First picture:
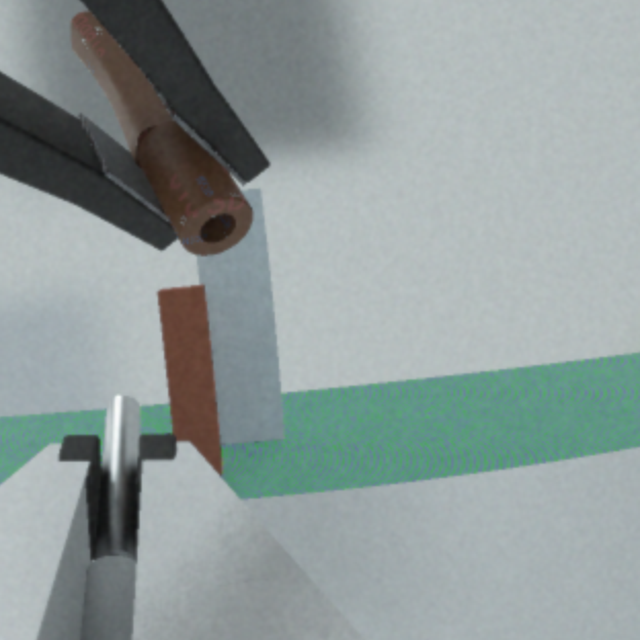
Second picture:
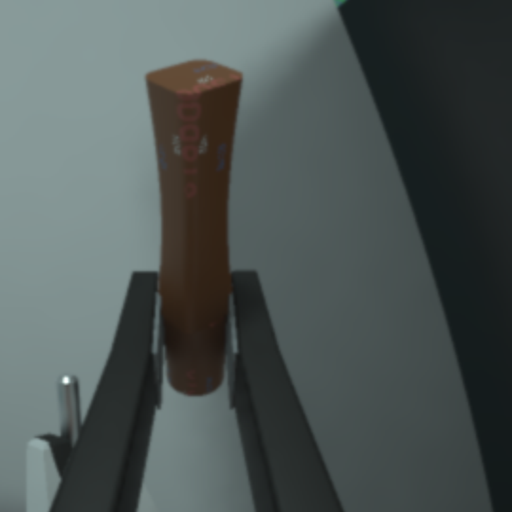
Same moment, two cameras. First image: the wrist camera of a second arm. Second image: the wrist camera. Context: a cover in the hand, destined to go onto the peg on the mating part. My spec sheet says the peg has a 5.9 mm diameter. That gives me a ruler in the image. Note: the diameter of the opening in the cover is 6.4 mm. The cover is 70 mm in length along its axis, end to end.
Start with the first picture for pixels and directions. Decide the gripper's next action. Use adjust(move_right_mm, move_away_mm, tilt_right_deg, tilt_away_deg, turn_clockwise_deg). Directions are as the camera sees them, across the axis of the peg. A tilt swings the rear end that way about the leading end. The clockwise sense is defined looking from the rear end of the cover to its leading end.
adjust(-17.6, 29.8, 17, 25, 0)
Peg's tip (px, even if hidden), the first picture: (123, 405)
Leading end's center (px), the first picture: (218, 228)
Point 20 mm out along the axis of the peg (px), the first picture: (126, 347)
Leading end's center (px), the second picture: (195, 375)
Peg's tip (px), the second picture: (66, 375)
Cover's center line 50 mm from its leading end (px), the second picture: (194, 186)
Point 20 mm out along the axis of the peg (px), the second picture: (61, 299)
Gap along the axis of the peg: 5 mm
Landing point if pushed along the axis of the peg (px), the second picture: (196, 395)
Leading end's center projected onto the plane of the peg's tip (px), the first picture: (221, 240)
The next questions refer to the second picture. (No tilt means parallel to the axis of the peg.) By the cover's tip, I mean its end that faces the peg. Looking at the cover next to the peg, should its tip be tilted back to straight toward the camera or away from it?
Its tip should be tilted back toward the camera.
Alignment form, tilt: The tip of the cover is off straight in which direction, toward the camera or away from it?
The tip is off straight by 30° away from the camera.
